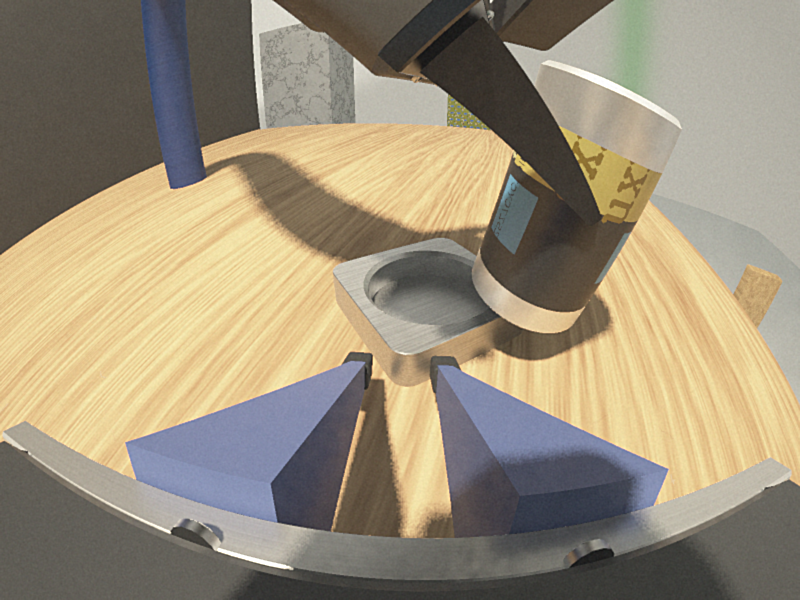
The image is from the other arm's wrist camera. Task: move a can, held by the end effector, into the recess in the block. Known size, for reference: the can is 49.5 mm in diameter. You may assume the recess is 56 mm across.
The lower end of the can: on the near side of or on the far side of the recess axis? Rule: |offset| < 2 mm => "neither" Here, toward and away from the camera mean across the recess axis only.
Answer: Near side

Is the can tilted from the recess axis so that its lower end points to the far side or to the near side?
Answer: Far side

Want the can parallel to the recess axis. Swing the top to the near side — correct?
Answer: No

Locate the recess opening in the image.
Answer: (430, 281)

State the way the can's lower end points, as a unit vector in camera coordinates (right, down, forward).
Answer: [-0.16, 0.71, 0.68]

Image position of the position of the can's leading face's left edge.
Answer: (475, 275)

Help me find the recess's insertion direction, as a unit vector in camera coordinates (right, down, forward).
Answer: [0.00, 0.81, 0.59]

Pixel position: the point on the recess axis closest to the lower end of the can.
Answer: (430, 272)

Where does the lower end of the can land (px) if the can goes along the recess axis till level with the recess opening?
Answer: (522, 300)

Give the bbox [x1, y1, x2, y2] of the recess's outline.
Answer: [367, 252, 491, 321]

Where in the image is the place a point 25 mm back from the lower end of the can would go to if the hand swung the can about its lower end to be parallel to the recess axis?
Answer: (537, 238)

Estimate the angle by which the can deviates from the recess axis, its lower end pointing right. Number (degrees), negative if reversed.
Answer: -11.0

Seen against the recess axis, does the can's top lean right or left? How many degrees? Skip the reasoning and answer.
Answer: Right, 11.0 deg
